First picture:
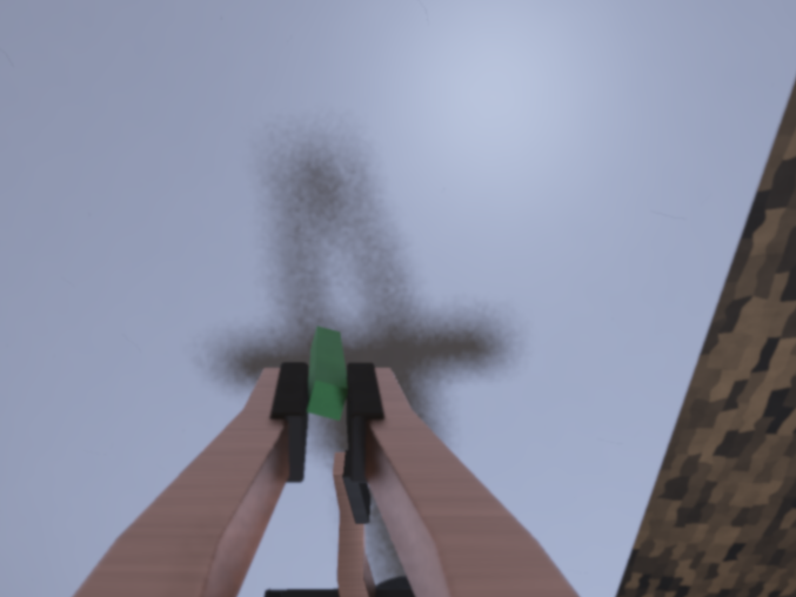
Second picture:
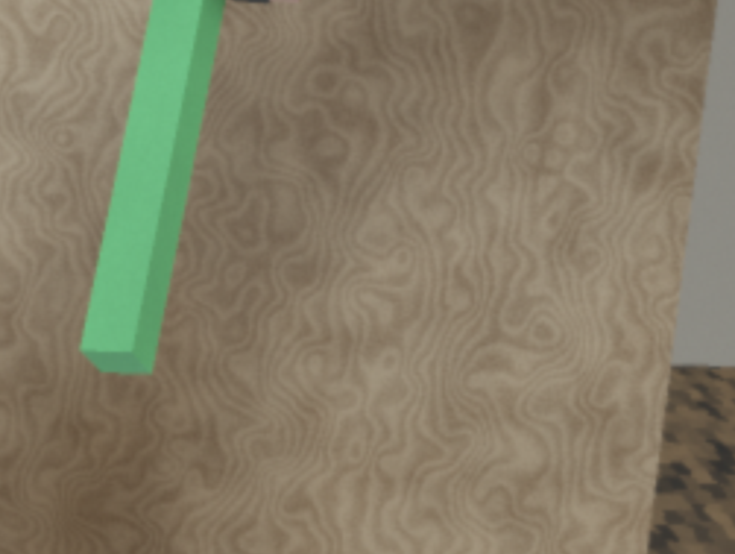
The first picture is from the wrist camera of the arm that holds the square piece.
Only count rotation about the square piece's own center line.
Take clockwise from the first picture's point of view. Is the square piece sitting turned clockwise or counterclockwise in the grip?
clockwise
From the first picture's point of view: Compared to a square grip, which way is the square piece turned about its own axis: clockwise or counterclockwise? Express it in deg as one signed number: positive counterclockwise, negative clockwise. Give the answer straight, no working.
-14.9
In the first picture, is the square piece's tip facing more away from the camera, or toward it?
away
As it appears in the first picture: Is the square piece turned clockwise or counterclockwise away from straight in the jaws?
clockwise
